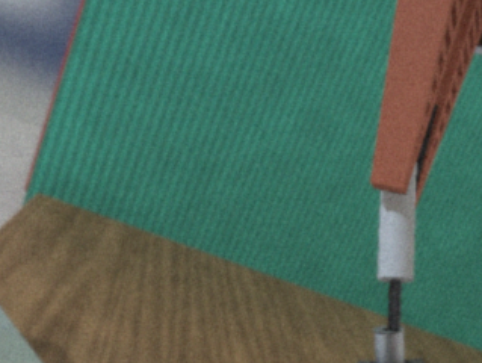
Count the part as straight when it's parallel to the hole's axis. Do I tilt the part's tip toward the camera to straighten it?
No.

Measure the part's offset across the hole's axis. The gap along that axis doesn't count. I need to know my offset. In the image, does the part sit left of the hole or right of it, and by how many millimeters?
Right of it, 1.4 mm

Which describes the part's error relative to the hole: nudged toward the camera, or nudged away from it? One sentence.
It's nudged toward the camera.

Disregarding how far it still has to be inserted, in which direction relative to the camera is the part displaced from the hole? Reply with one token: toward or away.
toward

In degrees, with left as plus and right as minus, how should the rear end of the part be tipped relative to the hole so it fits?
+4.1°

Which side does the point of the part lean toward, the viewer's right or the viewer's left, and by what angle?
The viewer's left, 4.1°
